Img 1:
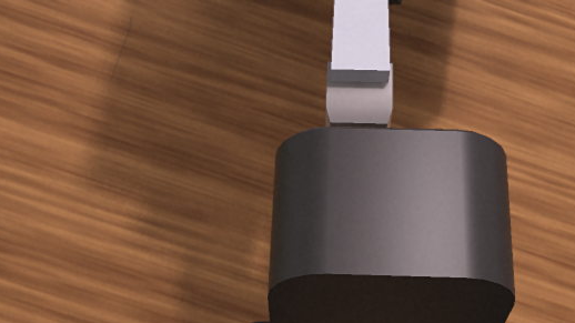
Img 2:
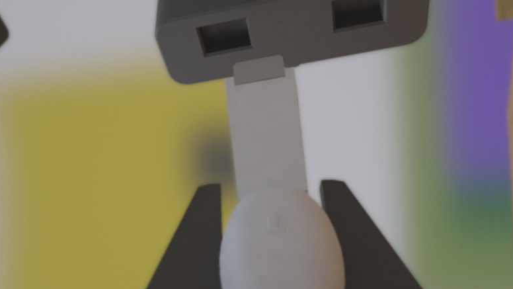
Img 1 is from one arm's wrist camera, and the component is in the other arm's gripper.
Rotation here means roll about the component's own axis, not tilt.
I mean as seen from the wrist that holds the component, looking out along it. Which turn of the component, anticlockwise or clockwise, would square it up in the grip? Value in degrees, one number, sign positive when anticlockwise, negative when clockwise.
-11
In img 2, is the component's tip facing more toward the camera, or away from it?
Away
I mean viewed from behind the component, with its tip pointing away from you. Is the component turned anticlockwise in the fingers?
Yes
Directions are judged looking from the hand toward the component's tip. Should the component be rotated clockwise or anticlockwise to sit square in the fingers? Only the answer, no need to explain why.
Clockwise
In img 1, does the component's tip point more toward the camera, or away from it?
Toward
